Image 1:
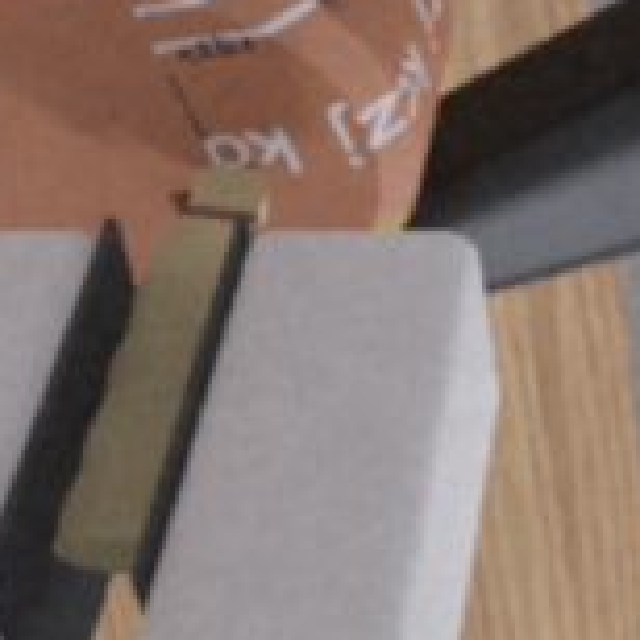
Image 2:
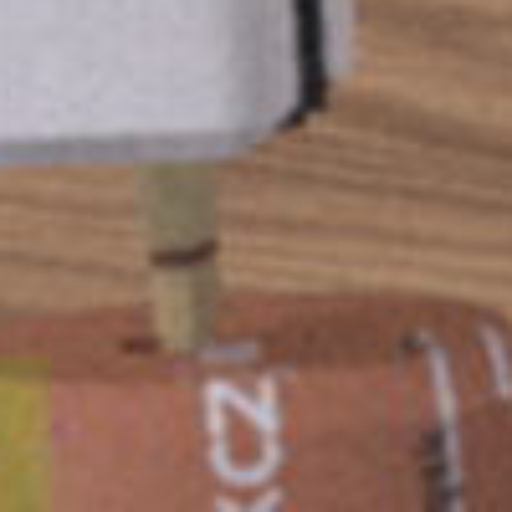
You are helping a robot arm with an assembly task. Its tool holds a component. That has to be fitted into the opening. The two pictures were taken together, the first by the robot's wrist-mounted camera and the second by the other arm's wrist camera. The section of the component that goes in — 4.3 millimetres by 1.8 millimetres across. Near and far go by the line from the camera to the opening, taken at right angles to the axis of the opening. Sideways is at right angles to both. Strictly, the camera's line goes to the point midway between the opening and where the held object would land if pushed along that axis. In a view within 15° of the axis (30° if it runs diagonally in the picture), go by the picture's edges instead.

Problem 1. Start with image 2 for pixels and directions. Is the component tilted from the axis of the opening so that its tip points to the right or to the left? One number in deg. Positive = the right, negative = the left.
0
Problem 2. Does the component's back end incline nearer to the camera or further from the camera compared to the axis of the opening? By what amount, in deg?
0°
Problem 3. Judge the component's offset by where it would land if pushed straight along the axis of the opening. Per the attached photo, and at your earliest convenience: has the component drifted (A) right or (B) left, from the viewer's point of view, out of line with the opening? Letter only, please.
A
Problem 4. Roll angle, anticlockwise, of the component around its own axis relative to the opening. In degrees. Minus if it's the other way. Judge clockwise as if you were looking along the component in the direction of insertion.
-21
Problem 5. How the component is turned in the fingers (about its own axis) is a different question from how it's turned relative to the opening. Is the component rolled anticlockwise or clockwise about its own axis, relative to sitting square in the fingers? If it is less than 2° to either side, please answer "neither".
clockwise
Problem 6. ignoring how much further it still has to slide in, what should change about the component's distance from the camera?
make it farther
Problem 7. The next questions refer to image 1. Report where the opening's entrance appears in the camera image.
[210, 201]
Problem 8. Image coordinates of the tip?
[237, 174]
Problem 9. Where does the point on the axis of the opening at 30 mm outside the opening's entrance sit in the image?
[83, 595]
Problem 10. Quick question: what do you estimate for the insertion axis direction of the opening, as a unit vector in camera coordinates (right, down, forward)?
[0.01, -0.64, 0.76]
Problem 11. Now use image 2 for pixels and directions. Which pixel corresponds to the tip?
[190, 347]
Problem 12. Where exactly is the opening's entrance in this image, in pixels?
[146, 344]
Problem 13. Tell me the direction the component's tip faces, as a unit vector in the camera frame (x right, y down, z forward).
[0.07, 1.00, 0.03]
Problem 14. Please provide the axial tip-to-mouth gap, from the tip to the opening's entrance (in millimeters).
0
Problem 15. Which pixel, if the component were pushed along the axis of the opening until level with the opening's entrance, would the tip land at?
[190, 350]
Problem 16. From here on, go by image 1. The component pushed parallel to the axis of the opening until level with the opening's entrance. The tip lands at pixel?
[238, 173]
